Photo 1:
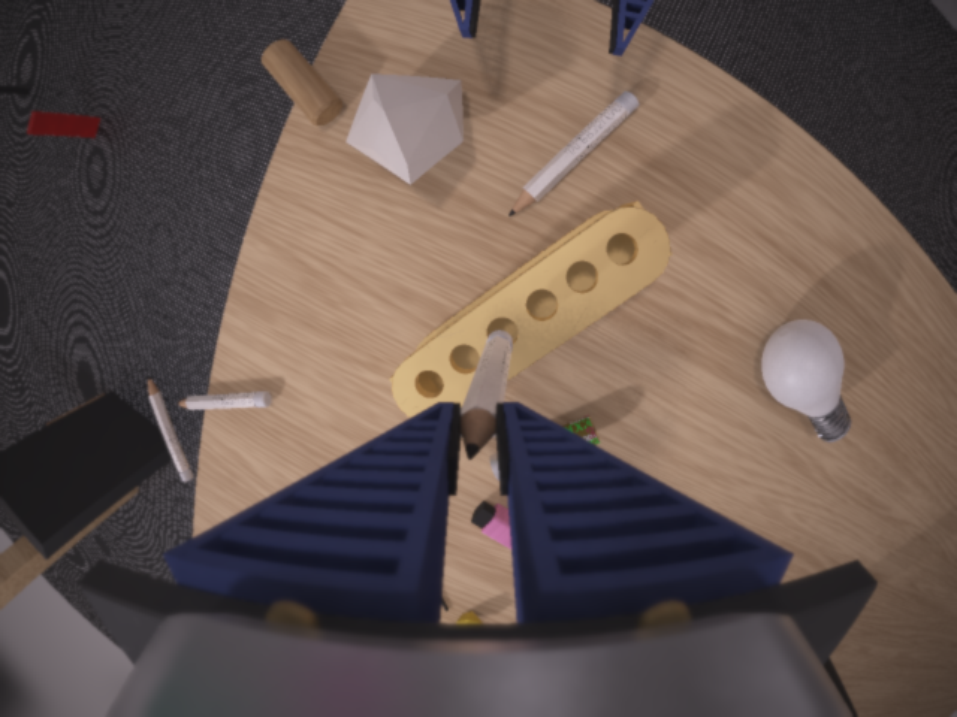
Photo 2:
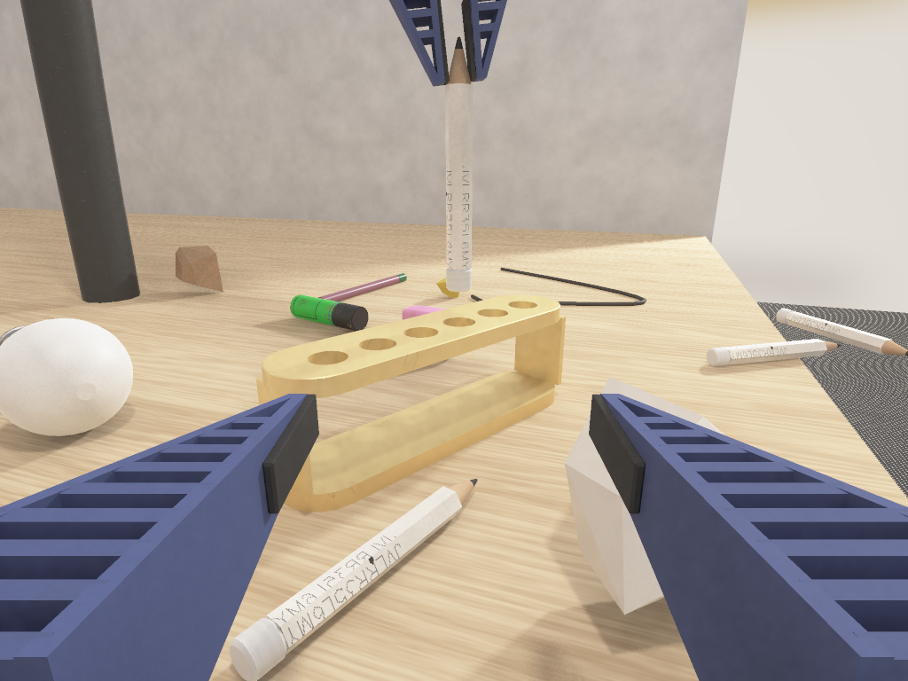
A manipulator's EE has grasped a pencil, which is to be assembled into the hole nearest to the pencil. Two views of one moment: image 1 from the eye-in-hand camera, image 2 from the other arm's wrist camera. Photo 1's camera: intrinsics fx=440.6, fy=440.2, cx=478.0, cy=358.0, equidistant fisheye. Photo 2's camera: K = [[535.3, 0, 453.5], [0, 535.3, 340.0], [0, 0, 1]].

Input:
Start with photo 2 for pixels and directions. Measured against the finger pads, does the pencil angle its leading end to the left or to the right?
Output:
left
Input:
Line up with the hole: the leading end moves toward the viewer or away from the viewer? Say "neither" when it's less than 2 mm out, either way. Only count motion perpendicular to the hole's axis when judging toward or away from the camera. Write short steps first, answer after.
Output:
Photo 2: leading end at [459, 289], hole at [459, 322]
Photo 1: leading end at [500, 342], hole at [502, 332]
Let g be the gap along the axis, d the offset away from photo 2's camera, and s the offset to the right in photo 2
s ≈ -0.1 mm
In photo 2 it looks 13.7 mm out along the axis: 0.96 g + 0.28 d = 13.7
In photo 1 it looks 4.2 mm out along the axis: 0.25 g + 0.96 d + 0.12 s = 4.2
Solving: g = 14.1 mm, d = 0.7 mm
So: neither
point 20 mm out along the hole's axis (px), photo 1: [499, 344]
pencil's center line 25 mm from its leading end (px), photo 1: [495, 360]
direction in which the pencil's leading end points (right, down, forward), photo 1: [0.11, -0.29, 0.95]
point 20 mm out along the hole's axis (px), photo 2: [459, 276]
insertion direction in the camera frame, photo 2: [0.00, 0.95, 0.32]
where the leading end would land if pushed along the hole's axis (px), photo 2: [458, 321]
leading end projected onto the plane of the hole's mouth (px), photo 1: [502, 334]
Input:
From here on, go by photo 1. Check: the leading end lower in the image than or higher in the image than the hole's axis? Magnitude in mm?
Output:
0.7 mm lower
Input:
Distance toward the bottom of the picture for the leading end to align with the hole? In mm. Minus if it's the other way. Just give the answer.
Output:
-0.7
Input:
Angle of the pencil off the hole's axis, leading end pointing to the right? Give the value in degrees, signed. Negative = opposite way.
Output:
0
